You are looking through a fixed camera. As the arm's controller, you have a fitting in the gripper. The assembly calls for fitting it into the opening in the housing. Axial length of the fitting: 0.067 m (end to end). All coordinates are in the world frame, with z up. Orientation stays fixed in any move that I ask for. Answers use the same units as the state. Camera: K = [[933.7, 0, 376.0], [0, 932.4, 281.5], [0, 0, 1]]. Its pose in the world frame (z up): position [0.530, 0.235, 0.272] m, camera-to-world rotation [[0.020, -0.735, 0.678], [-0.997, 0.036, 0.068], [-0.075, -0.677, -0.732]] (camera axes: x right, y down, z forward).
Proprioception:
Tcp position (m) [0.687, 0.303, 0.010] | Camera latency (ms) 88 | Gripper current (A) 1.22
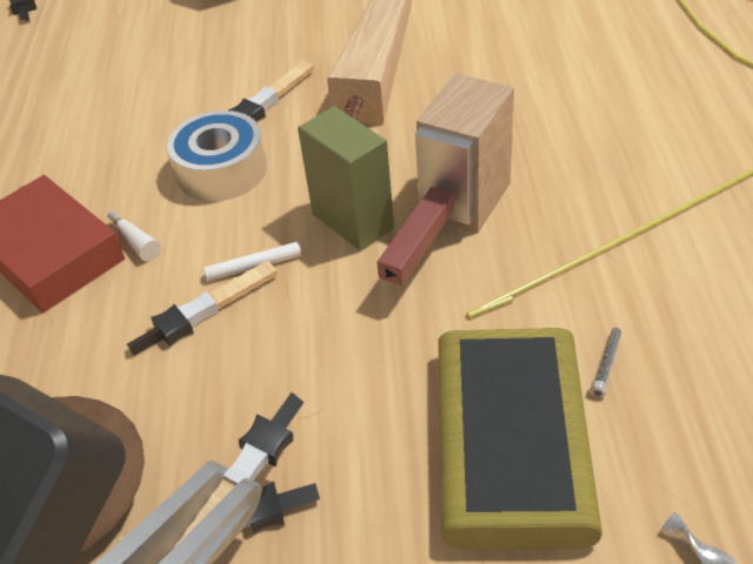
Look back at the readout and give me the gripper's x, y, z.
[0.687, 0.303, 0.010]

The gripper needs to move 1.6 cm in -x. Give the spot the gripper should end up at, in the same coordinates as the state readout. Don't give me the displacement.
[0.671, 0.303, 0.010]

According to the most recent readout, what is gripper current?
1.22 A
